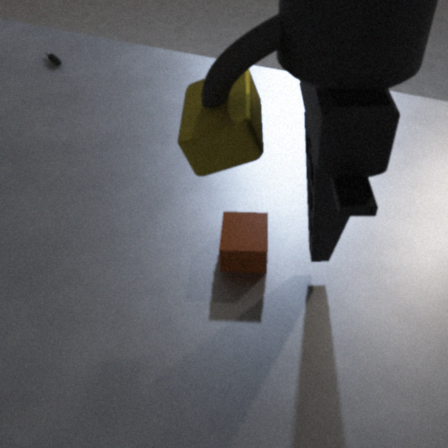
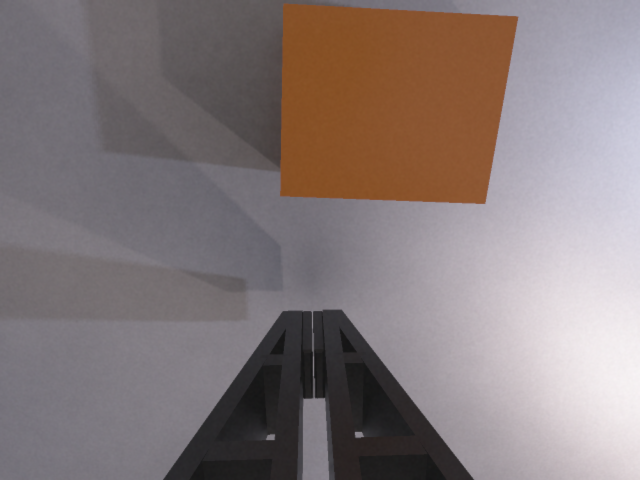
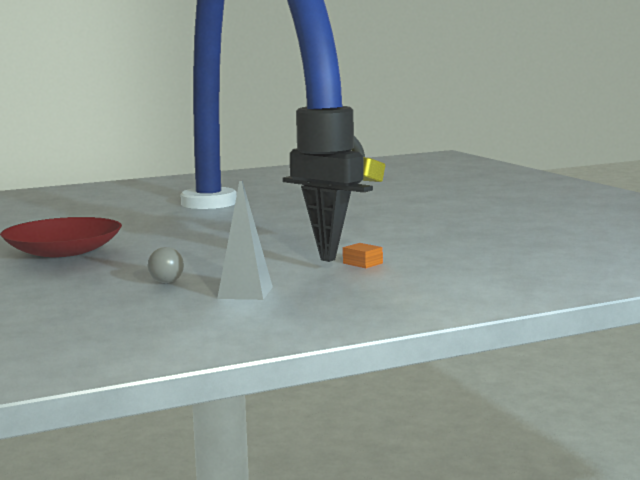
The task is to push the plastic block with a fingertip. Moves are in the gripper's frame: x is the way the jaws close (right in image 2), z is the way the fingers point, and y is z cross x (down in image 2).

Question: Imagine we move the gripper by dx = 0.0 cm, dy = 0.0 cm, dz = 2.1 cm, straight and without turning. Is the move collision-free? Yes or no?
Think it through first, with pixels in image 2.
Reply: Path of the gripper's tip: (312, 332) to (311, 290)
Height above the table: 1.2 cm to -0.9 cm
After 1.3 cm, a finger hits the table at (304, 286).
Answer: No
